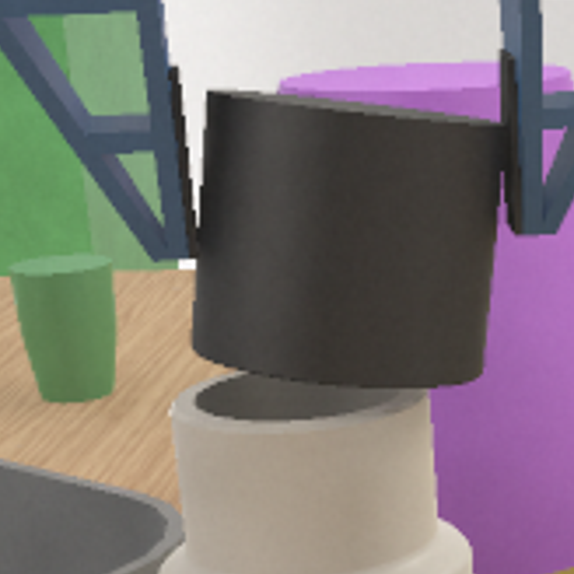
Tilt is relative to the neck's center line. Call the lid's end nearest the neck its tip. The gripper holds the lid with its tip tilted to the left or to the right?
The tip is tilted to the left.
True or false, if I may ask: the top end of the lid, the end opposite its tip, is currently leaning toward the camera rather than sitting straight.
False
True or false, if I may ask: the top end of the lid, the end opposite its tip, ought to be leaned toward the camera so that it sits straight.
True
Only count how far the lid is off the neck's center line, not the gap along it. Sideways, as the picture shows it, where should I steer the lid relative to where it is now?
Further left
